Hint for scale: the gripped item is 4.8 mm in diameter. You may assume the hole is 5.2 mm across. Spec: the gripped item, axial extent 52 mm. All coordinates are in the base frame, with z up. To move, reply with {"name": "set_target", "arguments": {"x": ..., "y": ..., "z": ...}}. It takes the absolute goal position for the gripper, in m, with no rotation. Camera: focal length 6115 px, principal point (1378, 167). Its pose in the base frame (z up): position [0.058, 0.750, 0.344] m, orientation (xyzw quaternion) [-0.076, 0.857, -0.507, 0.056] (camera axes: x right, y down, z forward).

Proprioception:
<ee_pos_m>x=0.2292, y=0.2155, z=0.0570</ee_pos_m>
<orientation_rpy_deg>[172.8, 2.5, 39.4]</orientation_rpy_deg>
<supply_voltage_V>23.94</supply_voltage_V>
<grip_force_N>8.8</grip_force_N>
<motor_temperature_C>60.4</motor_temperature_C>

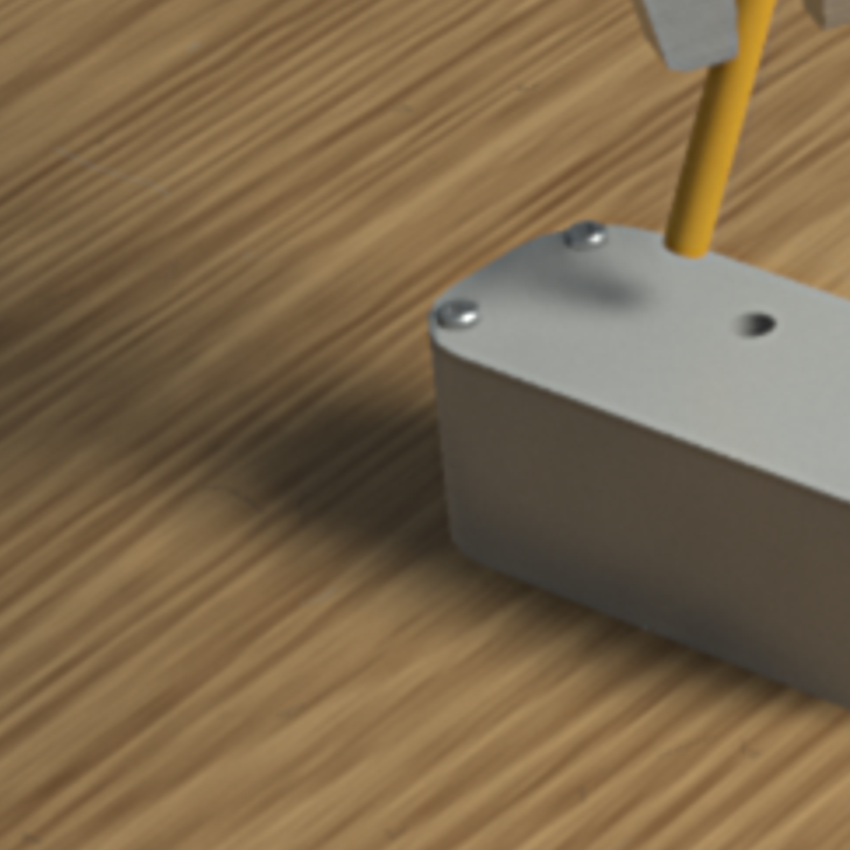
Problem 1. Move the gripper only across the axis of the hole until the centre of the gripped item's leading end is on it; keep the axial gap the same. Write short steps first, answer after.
Now at x=0.2292, y=0.2155, z=0.0570
Move by x=-0.0072, y=0.0019, z=0.0000
x: 0.2292 - 0.0072 = 0.2220
y: 0.2155 + 0.0019 = 0.2174
z: 0.0570 + 0.0000 = 0.0570
Answer: {"name": "set_target", "arguments": {"x": 0.2220, "y": 0.2174, "z": 0.0570}}

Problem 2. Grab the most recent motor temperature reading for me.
60.4 C
